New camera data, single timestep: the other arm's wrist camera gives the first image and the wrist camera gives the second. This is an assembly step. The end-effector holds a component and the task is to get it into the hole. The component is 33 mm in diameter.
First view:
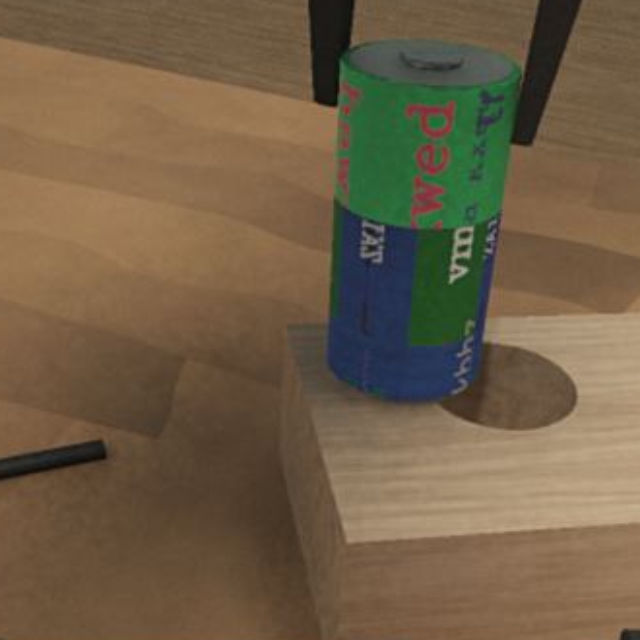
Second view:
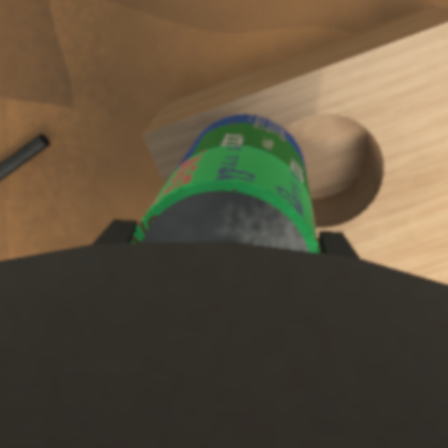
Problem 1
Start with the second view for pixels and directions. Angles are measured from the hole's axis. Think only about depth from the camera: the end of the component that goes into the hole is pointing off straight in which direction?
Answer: Away from the camera
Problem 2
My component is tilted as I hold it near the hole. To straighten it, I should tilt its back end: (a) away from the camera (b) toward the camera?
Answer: a
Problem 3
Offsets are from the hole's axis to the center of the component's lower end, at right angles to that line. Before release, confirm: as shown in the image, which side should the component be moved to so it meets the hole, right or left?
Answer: Right
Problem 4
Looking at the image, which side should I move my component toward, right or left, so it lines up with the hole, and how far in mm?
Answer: Right, 21 mm
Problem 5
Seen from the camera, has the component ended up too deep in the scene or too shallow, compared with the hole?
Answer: Too shallow
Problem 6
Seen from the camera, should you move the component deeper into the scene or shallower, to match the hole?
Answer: Deeper
